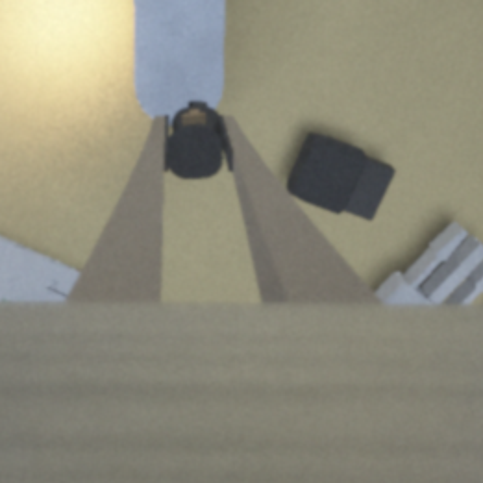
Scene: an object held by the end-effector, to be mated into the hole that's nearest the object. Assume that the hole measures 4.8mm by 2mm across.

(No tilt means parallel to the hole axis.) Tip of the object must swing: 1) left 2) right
1

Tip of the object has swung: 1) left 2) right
2

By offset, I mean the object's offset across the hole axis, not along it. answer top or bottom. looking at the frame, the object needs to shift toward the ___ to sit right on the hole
bottom
